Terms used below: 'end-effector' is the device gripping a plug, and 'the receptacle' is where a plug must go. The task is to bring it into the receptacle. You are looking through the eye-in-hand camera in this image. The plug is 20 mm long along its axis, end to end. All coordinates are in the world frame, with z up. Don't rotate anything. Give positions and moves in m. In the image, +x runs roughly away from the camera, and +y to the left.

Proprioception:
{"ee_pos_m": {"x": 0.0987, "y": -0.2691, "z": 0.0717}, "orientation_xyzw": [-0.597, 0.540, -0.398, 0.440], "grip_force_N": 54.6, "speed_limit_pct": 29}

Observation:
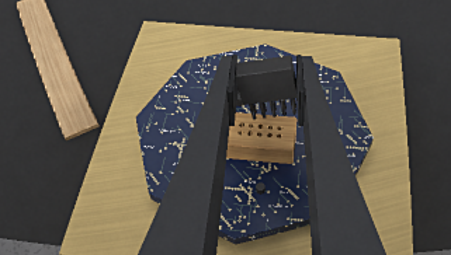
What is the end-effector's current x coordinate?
0.0987
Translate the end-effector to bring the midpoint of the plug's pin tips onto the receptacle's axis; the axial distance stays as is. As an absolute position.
{"x": 0.0992, "y": -0.2638, "z": 0.0717}
